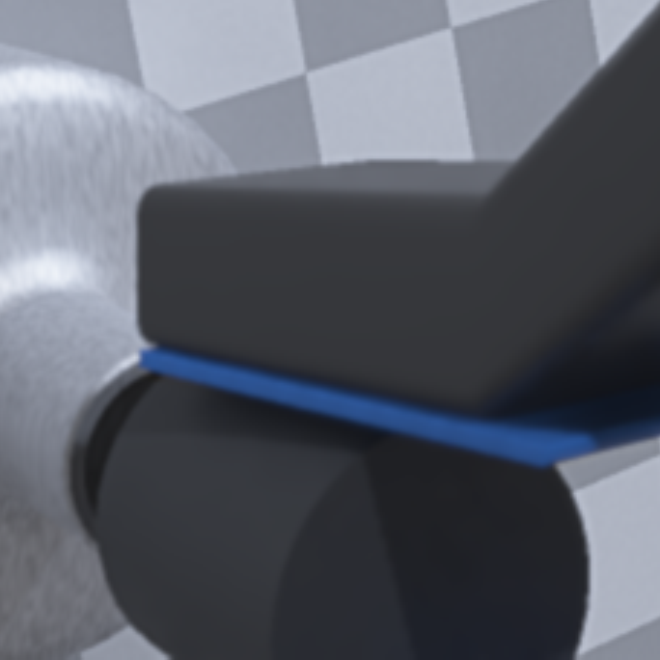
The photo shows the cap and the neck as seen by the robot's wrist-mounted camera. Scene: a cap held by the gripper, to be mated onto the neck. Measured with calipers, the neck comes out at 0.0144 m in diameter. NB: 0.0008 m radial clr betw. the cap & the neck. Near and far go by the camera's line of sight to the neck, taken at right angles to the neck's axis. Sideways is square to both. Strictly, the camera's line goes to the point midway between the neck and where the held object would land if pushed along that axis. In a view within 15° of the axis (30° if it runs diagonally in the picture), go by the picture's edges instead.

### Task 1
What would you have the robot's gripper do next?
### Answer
It's lined up and straight, so slide it straight on.
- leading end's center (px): (244, 498)
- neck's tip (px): (168, 459)
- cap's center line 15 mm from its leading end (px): (382, 577)
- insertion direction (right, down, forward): [-0.46, -0.05, 0.89]
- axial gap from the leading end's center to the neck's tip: 10.0 mm
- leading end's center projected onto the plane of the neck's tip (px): (167, 454)
